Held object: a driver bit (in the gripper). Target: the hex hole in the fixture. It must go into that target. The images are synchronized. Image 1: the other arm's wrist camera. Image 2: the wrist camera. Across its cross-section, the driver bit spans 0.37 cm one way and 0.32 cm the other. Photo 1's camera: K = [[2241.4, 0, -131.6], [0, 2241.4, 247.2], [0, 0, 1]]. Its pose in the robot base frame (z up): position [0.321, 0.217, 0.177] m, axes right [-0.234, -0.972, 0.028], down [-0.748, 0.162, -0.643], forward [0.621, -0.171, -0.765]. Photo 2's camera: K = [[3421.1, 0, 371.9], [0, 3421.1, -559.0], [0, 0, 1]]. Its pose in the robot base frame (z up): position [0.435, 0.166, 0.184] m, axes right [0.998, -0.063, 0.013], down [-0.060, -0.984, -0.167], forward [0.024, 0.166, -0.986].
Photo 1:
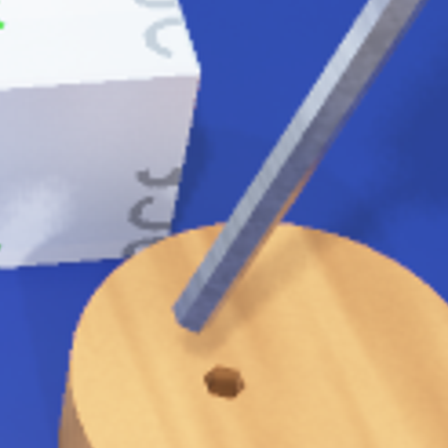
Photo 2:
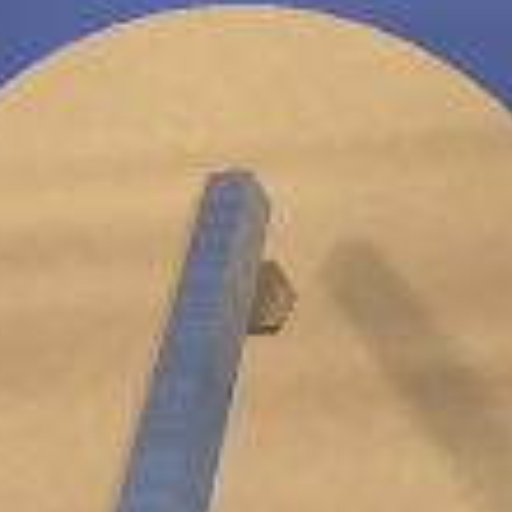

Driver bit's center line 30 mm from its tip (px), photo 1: [341, 87]
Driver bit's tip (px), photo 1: [190, 318]
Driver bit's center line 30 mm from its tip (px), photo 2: [170, 453]
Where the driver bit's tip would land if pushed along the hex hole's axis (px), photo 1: [173, 396]
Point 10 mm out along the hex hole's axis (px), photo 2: [252, 315]
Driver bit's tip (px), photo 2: [232, 204]
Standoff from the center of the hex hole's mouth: 1.2 cm
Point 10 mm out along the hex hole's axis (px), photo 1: [241, 314]
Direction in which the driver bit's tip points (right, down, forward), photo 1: [-0.28, 0.61, 0.74]
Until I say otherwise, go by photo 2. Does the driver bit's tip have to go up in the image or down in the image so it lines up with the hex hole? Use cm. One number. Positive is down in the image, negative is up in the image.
0.5
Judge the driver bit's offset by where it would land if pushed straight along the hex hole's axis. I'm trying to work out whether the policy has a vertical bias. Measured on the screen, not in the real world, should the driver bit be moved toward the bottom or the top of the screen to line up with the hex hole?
Bottom
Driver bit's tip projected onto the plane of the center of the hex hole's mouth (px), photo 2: [239, 191]
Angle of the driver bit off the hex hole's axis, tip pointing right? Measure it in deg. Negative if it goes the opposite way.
3
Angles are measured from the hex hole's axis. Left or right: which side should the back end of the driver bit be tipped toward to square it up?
Right
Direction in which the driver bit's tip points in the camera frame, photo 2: [0.04, -0.08, 1.00]
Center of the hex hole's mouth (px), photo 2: [256, 298]
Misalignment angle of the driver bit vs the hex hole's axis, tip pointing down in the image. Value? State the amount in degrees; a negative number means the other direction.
-14
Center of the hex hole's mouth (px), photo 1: [224, 382]
